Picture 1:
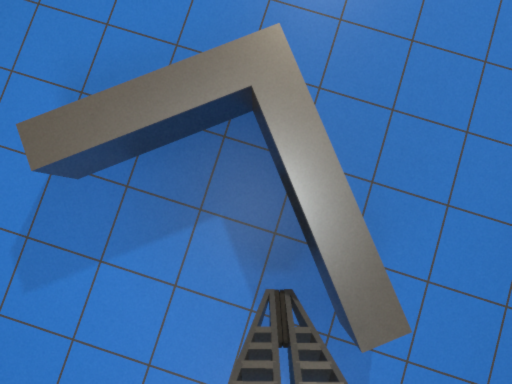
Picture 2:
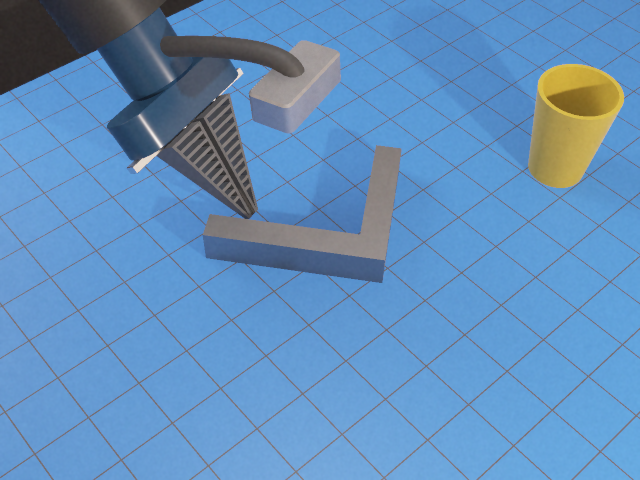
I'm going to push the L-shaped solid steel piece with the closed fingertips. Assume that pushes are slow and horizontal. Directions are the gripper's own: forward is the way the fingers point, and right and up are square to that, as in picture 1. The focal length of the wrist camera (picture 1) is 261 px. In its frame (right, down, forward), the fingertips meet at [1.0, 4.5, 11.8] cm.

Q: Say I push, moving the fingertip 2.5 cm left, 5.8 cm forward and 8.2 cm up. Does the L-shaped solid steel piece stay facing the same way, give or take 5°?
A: Yes
